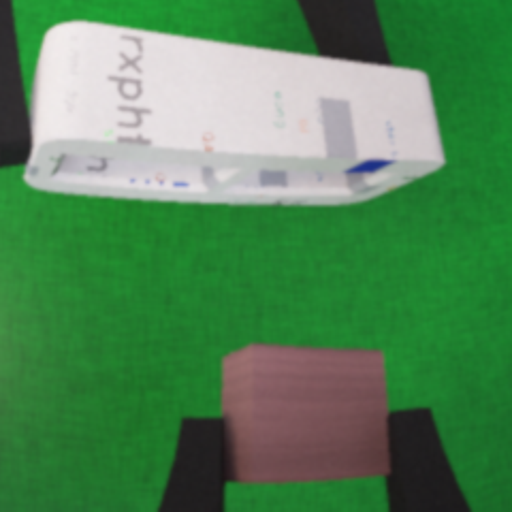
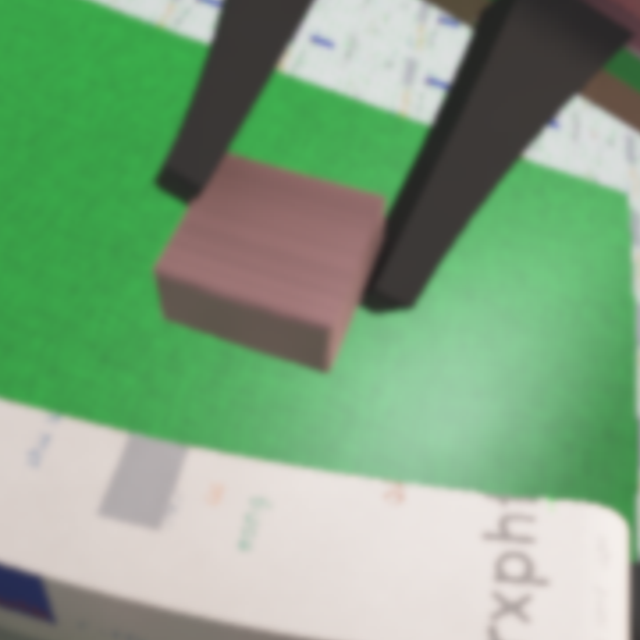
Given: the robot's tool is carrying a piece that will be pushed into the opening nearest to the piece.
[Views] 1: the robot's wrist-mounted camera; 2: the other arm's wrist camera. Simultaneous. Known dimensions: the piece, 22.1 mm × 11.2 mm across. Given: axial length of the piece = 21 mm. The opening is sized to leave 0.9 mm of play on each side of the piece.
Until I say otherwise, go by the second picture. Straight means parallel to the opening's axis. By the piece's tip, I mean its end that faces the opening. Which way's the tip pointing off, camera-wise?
Away from the camera.
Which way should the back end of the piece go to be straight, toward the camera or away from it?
Away from the camera, by 13°.
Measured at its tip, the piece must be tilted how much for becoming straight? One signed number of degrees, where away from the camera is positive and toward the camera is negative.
-13°
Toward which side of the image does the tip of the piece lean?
Left
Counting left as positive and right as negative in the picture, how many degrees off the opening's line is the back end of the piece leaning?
-7°
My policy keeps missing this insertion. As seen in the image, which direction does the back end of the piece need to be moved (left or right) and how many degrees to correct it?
Left, 7 degrees
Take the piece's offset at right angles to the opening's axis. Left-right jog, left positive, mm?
3.9 mm
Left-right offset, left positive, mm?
-3.9 mm
